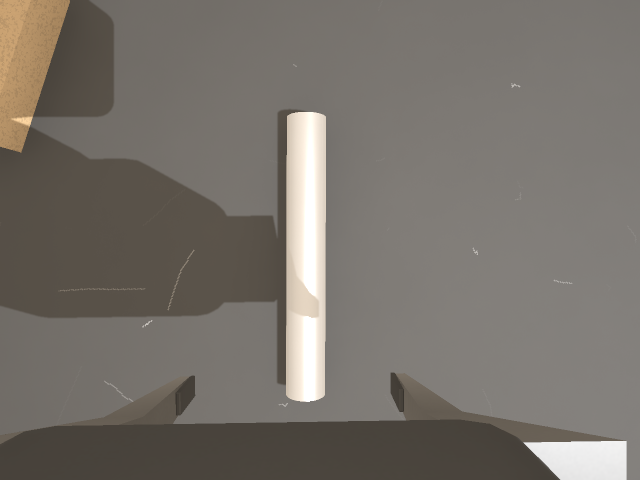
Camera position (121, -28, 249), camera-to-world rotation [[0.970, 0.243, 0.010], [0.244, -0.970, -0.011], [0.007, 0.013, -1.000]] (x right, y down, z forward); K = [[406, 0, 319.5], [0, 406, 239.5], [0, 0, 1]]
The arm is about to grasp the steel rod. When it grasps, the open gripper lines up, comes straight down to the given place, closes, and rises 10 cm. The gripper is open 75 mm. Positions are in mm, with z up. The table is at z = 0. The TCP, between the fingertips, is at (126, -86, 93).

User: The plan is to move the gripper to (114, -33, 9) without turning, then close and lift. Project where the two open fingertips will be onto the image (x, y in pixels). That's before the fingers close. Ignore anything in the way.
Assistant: (239, 240) and (366, 239)

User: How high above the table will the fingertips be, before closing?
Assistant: 9 mm

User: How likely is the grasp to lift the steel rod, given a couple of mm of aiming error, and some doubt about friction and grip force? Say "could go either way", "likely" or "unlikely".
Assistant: likely
